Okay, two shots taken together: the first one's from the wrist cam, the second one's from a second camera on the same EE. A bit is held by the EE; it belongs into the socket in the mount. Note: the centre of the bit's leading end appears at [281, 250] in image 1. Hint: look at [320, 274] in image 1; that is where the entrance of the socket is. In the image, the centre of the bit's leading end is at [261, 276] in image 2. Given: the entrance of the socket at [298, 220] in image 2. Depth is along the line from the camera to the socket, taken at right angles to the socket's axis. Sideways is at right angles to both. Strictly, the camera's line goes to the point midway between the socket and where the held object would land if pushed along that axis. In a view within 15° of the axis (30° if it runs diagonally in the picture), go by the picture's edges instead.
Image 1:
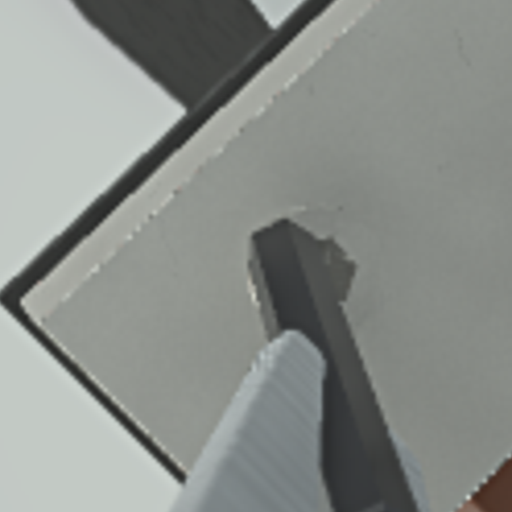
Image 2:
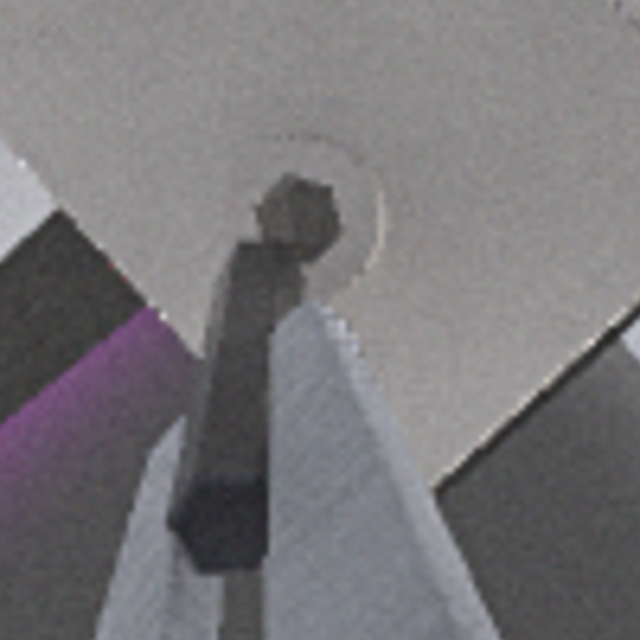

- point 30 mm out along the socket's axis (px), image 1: [399, 316]
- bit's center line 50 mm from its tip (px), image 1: [349, 459]
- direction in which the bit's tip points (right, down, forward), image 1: [-0.16, -0.43, 0.89]
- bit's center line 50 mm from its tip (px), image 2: [237, 451]
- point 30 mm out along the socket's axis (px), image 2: [197, 263]
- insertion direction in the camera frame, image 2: [0.31, -0.16, 0.94]
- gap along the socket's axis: 2 mm
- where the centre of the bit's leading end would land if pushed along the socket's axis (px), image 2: [267, 273]
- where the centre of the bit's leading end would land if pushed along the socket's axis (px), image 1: [276, 247]

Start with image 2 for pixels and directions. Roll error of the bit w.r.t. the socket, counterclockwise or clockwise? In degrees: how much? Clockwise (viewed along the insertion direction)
counterclockwise, 15°

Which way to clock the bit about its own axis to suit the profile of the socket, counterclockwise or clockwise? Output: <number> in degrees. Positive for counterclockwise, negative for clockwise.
-15

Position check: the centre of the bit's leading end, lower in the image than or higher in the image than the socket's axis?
lower

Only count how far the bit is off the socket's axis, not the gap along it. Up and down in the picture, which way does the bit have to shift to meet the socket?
Up

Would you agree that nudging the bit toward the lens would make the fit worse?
No

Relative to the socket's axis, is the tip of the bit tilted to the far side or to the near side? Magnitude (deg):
far side, 11°

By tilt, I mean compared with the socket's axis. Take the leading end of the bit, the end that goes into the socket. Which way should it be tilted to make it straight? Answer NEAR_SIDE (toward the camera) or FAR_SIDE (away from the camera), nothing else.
NEAR_SIDE
